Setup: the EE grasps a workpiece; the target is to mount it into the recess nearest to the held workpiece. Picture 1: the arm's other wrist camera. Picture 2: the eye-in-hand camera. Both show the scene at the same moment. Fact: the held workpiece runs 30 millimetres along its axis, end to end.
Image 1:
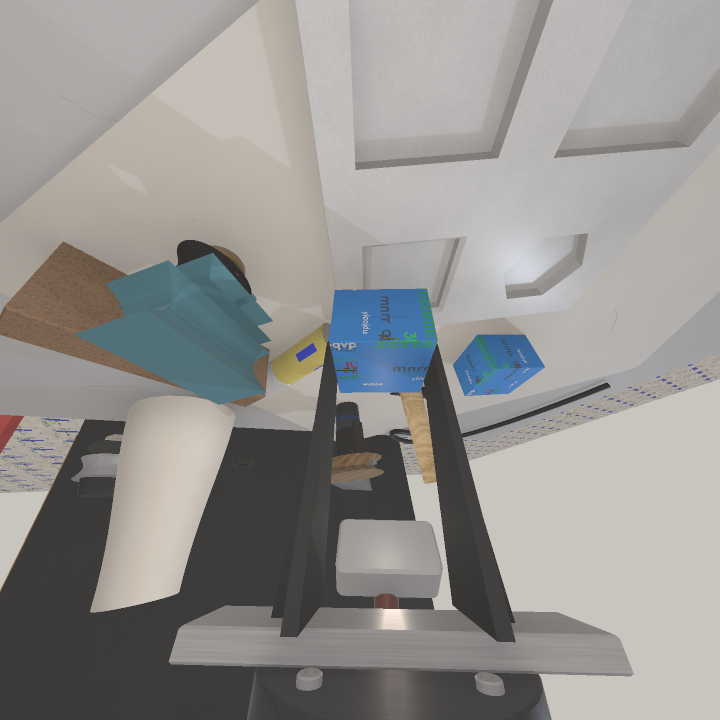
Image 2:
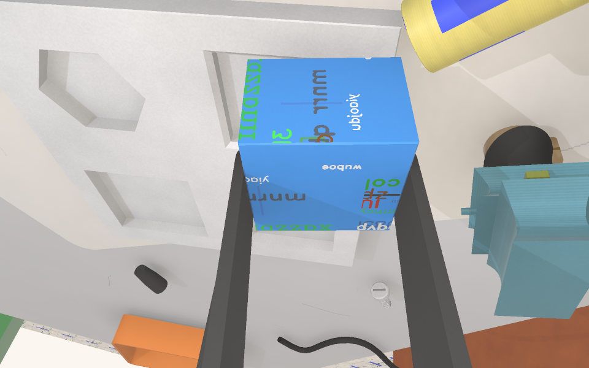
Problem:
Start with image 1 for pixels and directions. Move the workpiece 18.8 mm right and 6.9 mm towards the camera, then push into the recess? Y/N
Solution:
No. Swing the workpiece's back end 7° right and 4° away from the camera, pivoting on its leading end. Then make that move, and push it straight in.
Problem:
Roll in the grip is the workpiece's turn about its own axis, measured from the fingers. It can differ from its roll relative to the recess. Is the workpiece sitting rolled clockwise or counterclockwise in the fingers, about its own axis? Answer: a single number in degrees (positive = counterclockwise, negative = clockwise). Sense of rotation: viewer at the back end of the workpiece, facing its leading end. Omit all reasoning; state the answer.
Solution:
0
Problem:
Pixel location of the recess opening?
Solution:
(408, 284)
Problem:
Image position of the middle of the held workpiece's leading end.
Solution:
(379, 321)
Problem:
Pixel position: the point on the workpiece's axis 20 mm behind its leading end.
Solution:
(380, 352)
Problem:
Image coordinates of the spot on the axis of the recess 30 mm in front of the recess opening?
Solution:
(424, 330)
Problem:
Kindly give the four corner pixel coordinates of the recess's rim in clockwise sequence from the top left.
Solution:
(366, 250), (461, 240), (439, 309), (367, 317)
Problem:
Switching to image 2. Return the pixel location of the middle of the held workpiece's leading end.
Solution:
(321, 112)
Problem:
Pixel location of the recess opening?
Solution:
(278, 110)
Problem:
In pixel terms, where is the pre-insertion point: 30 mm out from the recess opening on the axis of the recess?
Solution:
(261, 177)
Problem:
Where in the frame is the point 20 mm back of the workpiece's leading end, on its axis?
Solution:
(323, 163)
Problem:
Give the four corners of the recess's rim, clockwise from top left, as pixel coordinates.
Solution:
(210, 56), (341, 66), (334, 155), (229, 145)
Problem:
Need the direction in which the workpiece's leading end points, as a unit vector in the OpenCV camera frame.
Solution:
[0.01, -0.82, 0.57]
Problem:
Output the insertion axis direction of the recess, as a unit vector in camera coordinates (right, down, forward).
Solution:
[0.15, -0.79, 0.59]
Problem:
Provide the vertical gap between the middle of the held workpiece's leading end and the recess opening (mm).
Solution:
11.3 mm
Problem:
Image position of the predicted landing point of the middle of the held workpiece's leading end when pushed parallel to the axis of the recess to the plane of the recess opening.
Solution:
(325, 87)
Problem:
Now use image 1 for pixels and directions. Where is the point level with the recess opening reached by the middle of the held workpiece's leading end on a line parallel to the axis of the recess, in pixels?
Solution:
(375, 305)
